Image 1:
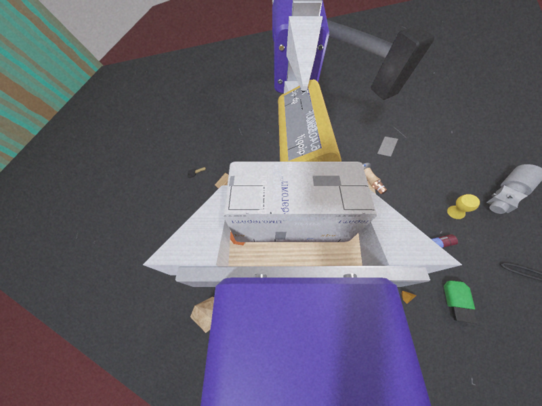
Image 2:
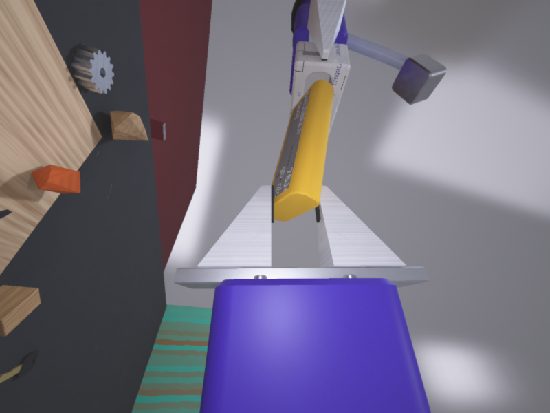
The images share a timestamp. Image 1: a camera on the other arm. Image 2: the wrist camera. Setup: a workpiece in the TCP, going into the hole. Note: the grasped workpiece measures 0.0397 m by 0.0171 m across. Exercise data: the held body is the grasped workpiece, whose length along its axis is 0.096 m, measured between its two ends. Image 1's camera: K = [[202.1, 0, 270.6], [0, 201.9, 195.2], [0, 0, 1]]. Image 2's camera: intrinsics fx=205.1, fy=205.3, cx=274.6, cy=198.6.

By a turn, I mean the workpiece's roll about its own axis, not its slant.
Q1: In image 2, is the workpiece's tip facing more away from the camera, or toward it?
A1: away

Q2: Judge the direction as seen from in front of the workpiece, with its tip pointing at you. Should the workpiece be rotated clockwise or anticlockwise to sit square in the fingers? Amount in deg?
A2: clockwise, 29°

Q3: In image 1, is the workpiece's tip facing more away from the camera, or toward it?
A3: toward
